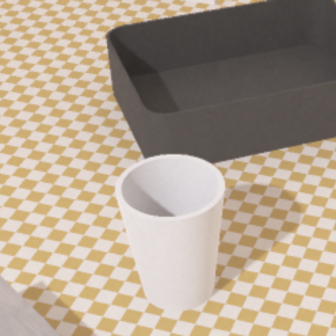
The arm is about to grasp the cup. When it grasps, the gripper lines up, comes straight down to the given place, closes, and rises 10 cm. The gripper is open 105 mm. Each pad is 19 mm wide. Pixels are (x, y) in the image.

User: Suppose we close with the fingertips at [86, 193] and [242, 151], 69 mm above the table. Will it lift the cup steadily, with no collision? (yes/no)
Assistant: no
